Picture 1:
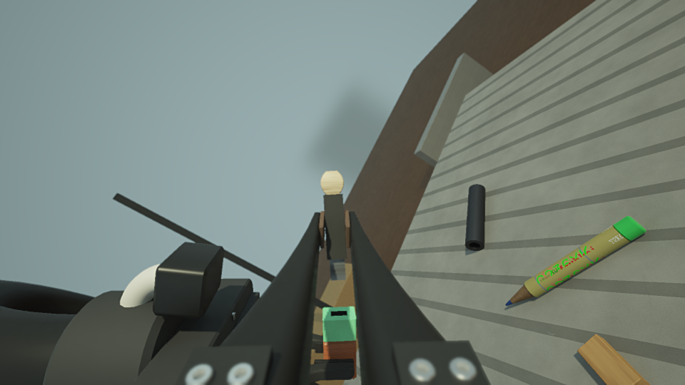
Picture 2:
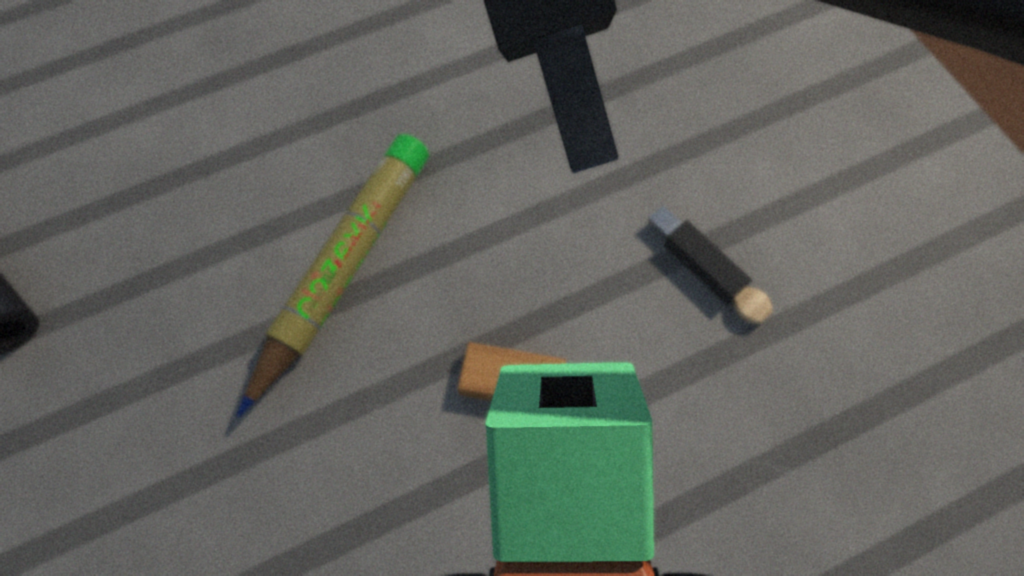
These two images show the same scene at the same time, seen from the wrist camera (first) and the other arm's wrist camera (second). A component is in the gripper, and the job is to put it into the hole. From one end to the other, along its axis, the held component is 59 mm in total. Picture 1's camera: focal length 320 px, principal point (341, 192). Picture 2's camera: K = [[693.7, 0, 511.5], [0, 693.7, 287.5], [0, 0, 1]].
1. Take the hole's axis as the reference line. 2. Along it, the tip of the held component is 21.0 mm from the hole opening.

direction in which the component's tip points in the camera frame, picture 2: [0.30, 0.93, 0.19]
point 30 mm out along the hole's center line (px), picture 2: (556, 61)
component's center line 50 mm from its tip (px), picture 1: (332, 187)
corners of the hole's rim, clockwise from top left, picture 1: (330, 311), (346, 310), (347, 315), (330, 316)
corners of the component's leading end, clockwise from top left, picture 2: (571, 169), (611, 156), (618, 159), (572, 173)

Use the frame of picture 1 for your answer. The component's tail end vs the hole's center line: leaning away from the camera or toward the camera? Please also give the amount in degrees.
away, 15 degrees

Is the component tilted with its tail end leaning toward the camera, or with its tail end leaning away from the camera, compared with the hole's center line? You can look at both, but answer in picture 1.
away

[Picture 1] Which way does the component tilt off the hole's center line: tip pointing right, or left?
right

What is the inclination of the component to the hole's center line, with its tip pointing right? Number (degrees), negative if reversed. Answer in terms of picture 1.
3

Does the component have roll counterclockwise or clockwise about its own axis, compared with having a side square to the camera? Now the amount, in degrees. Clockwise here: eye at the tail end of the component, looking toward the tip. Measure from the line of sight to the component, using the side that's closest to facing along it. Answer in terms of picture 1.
Can't tell exactly from this view: somewhere between 11 degrees clockwise and 20 degrees counterclockwise. I'd look again from closer, or from another side.
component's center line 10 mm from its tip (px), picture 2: (561, 52)
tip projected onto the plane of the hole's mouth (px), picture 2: (598, 390)
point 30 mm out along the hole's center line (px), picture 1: (337, 261)
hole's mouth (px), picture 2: (567, 390)
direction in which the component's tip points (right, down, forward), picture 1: [0.07, 0.99, -0.11]
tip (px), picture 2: (593, 164)
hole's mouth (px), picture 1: (338, 313)

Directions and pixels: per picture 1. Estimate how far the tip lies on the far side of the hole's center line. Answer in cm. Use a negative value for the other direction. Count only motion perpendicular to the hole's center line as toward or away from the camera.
-0.30
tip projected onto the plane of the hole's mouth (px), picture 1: (338, 316)

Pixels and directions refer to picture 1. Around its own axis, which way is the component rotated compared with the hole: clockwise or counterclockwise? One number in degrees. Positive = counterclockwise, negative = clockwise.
0
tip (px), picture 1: (338, 279)

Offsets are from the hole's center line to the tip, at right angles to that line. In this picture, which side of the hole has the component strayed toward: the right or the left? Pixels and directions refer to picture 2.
It has strayed toward the right.

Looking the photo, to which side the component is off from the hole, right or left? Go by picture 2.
Right
